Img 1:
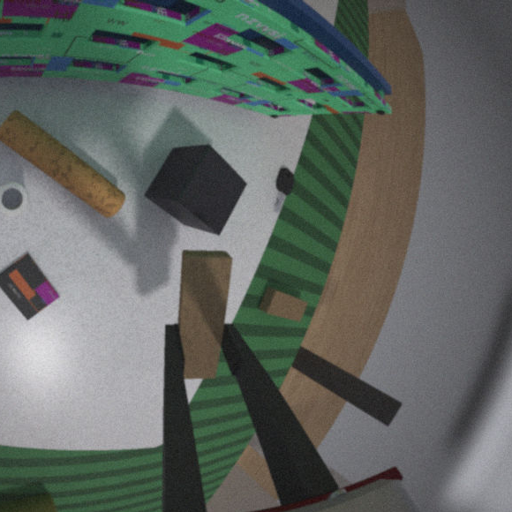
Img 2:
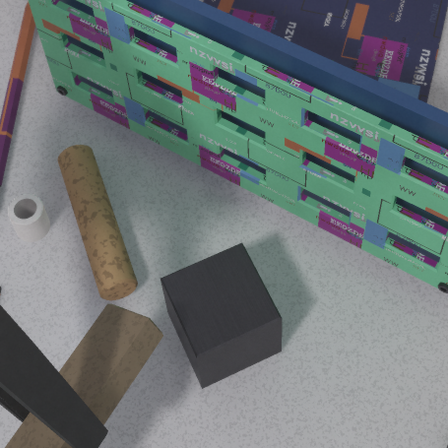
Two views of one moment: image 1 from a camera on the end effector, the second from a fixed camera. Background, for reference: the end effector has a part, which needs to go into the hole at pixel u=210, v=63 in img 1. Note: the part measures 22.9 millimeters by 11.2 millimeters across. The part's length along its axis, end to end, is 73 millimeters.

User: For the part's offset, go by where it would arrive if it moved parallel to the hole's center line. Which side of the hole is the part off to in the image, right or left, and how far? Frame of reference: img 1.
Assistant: Right, 1.1 mm

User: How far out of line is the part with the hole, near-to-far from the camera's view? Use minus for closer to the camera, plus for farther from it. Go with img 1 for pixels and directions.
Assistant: +10.9 mm
